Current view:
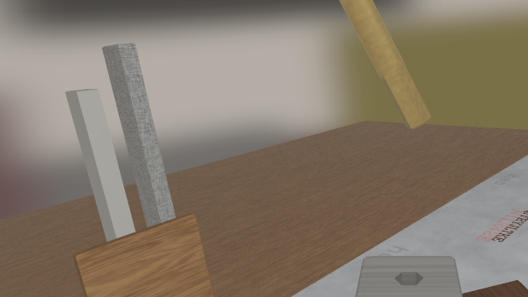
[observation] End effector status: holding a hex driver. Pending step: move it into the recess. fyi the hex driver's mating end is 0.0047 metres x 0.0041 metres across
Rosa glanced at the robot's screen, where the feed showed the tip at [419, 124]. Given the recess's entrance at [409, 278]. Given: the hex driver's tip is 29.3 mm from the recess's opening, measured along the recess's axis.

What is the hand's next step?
Tilt the hex driver's rear end 27° to the right, pivoting on its tip. Roll it 11° anticlockwise, as seen from its rear end. Move the hex driver 0.0019 m to the left. Then guide it straight in.

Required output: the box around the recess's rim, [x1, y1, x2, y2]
[395, 271, 422, 285]

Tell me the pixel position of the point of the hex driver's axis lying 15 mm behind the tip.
[378, 43]

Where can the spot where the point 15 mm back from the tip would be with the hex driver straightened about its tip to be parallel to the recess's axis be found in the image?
[420, 33]

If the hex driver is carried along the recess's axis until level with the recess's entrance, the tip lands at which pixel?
[419, 277]

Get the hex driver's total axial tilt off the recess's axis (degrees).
27
